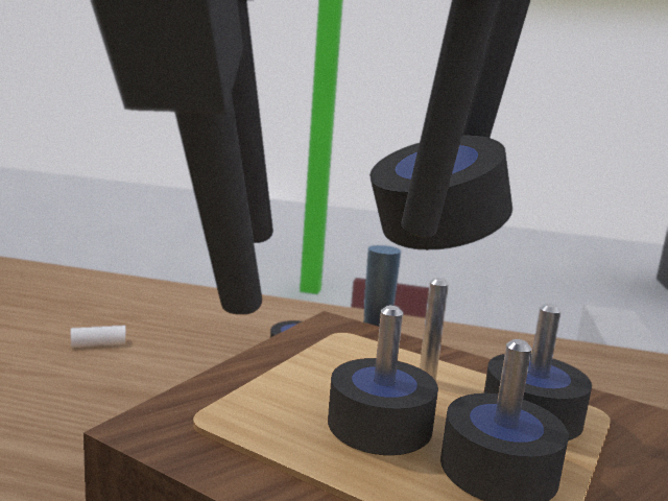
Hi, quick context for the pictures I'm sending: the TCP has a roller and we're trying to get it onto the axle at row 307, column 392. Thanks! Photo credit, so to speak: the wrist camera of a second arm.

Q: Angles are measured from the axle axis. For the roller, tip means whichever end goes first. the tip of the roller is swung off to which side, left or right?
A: right

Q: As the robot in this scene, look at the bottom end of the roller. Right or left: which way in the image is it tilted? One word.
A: right

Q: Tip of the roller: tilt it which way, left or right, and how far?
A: 16° to the left

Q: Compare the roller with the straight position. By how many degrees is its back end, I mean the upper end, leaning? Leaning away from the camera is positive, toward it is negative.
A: -16°

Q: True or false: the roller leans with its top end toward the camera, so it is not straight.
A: True

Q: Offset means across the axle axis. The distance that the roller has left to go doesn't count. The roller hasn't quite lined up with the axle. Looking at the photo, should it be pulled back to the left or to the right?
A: It should be pulled back to the left.

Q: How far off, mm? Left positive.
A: -16.5 mm

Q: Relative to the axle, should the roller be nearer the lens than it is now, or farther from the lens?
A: Farther

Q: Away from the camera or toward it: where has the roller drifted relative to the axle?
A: Toward it

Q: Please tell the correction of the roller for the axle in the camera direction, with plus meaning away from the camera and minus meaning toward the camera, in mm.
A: +25.5 mm
